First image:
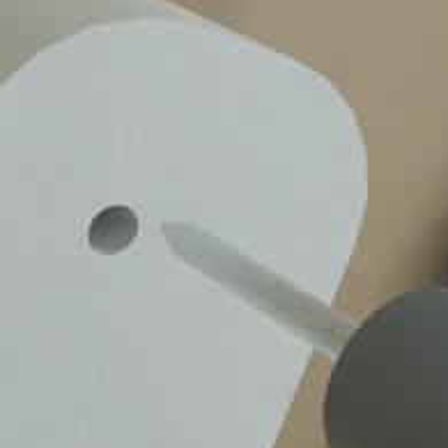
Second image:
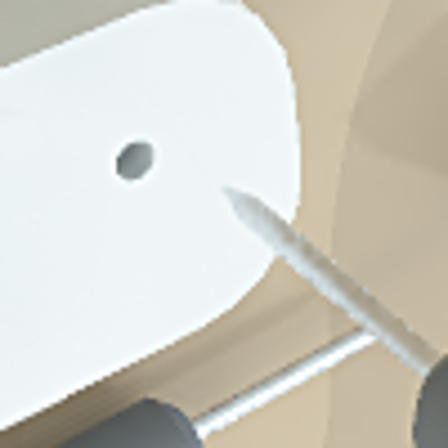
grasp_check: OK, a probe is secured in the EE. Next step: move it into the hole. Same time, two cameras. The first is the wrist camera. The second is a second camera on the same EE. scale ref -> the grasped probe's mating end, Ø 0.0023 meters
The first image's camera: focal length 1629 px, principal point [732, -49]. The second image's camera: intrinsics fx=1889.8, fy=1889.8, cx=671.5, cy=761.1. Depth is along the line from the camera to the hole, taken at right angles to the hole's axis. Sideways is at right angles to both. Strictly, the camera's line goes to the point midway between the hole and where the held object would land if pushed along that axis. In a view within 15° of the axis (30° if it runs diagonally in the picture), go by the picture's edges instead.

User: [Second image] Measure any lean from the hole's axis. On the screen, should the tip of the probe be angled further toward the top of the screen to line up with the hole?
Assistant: Yes
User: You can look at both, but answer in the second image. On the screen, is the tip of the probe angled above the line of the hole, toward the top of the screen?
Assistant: No
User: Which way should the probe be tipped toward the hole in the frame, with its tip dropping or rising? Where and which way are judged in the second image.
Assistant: rising
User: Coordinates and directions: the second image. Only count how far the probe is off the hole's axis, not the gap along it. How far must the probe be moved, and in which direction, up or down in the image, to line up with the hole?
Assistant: 3.2 mm down
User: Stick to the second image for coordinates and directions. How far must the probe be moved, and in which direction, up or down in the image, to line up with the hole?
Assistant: 3.2 mm down
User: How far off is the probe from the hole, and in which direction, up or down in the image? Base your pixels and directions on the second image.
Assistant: 3.2 mm up
